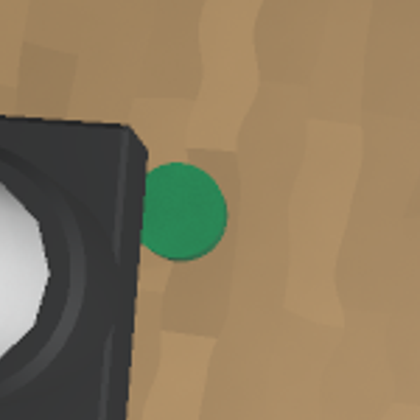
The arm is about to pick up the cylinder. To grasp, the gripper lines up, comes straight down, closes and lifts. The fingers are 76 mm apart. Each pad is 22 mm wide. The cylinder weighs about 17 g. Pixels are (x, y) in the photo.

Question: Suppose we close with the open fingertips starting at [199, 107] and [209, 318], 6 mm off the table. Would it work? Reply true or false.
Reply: true
